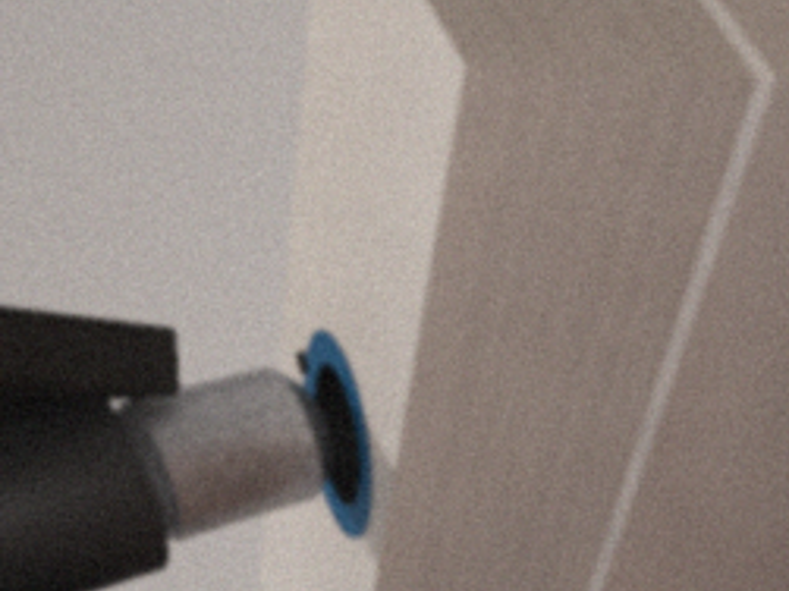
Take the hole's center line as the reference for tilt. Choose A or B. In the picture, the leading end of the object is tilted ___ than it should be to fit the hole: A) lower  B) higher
B
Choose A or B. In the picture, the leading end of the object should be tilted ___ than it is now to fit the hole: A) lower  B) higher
A
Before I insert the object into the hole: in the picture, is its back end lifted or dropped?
Dropped
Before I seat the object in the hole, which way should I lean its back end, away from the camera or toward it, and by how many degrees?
Away from the camera, by 3.8 degrees.
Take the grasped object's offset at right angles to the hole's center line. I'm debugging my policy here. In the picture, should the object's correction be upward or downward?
Downward
